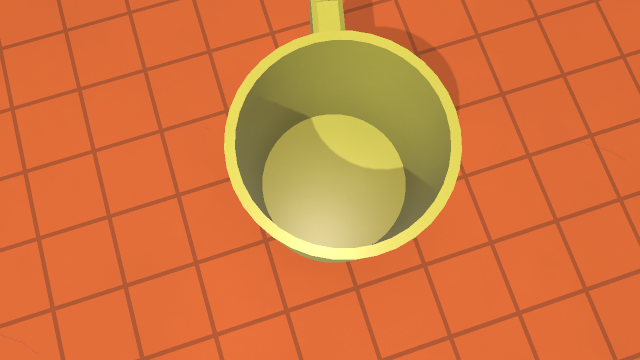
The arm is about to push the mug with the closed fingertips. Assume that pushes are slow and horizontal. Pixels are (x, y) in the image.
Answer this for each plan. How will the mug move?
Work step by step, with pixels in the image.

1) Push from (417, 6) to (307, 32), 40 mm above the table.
Center of mass: (335, 155)
Looking along the push, its line passes 55 mm right of the center of mass.
Pushing on the right turns it counterclockwise.
Answer: It slides, and turns counterclockwise by about 25° (seen from above).
